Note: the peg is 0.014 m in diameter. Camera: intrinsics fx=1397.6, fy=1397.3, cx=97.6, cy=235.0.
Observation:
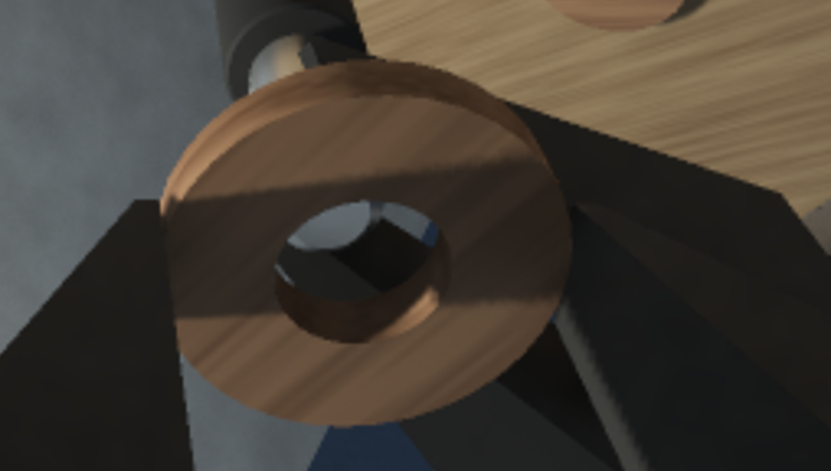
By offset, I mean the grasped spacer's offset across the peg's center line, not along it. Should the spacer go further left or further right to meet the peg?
left
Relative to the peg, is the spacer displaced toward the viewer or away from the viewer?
Away from the viewer
